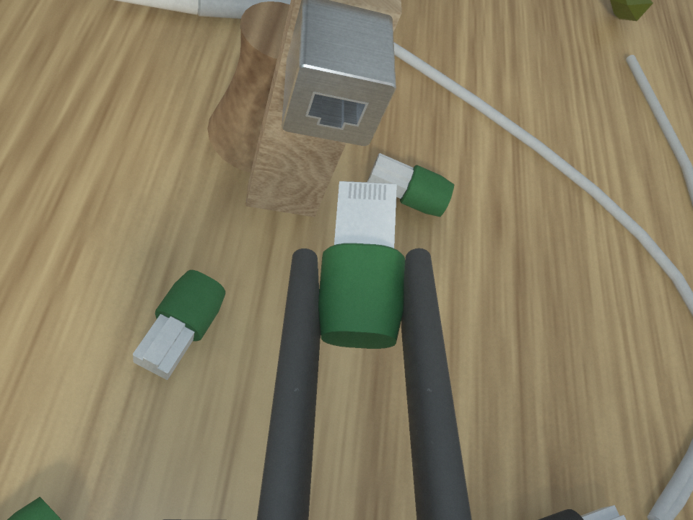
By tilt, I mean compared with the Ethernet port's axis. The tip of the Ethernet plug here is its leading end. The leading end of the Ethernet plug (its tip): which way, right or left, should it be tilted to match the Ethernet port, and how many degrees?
Left, 4°
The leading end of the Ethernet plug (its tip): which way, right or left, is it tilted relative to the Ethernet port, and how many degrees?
Right, 4°
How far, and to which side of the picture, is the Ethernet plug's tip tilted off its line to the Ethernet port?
4° to the right
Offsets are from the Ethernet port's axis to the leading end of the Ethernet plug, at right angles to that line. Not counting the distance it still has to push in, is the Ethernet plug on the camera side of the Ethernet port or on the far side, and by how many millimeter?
On the camera side, 6.1 mm.
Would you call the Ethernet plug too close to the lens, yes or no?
Yes
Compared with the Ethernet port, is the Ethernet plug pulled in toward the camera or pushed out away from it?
Pulled in
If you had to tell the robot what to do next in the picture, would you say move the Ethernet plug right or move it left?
I'd say move it left.
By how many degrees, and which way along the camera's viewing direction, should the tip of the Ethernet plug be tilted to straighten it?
7° away from the camera
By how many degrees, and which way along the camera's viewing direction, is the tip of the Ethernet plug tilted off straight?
7° toward the camera
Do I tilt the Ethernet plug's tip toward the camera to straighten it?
No.
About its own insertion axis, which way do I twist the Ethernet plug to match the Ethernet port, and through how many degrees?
Clockwise, through 17 degrees.
